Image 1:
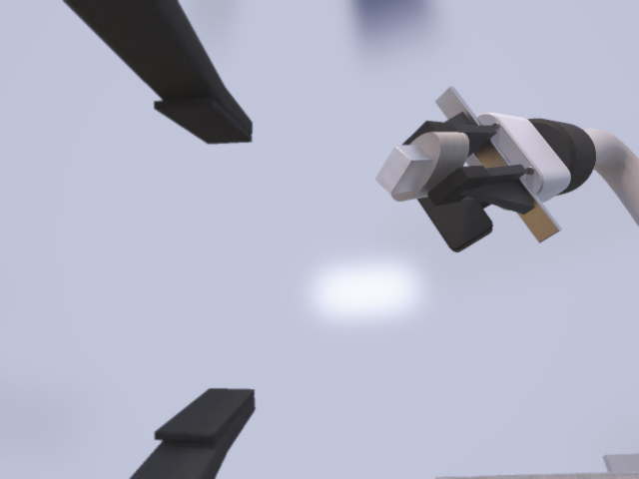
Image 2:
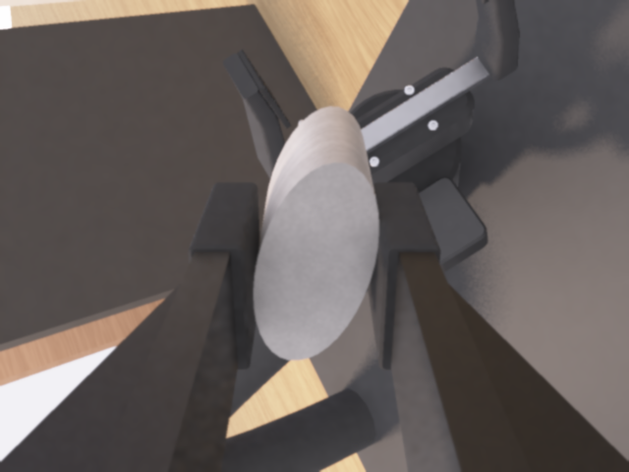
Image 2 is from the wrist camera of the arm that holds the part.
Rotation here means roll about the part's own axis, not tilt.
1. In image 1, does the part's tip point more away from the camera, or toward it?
toward
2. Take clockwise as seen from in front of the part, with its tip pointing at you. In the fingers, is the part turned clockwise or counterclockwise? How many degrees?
counterclockwise, 14°
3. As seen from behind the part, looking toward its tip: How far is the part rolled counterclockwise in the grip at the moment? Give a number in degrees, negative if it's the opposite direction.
-14
